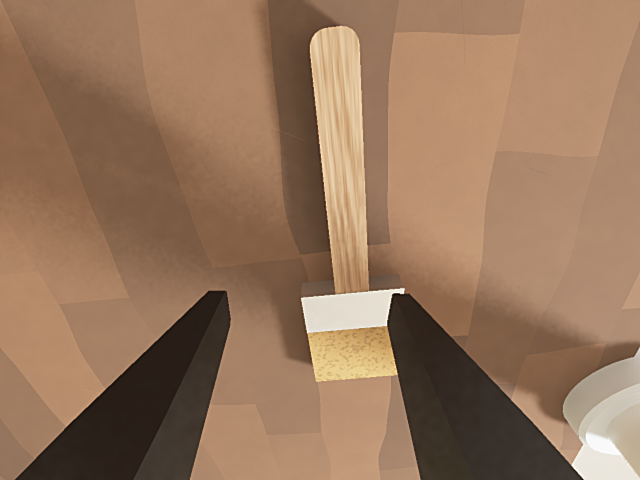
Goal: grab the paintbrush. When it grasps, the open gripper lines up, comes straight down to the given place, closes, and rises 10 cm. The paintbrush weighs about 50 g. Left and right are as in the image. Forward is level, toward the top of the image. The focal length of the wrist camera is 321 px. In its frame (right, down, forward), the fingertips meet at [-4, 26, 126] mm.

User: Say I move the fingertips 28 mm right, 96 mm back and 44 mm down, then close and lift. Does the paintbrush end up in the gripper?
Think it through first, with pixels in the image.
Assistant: Open fingertips: [307, 372] and [402, 373]
Their height above the table: 7 mm
Way in: clear.
The fingers overlap it by 5 mm from their tips.
Width at the pads: 55 mm
Once gripped, the pads press on it head-on.
Weight: about 50 g
Center of mass: [351, 284], 69 mm horizontally from the middle of where it's gripped
The pads can hold that.
Answer: Yes

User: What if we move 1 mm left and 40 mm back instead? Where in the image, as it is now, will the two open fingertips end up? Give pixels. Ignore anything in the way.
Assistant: [238, 373] and [377, 374]

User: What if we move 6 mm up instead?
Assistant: [225, 316] and [392, 318]

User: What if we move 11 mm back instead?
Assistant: [232, 326] and [386, 328]

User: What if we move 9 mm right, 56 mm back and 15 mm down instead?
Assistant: [268, 369] and [389, 370]

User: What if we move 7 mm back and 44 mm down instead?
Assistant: [250, 259] and [370, 261]

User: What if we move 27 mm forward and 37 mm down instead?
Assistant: [239, 203] and [379, 206]

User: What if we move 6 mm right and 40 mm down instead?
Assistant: [259, 251] and [385, 253]
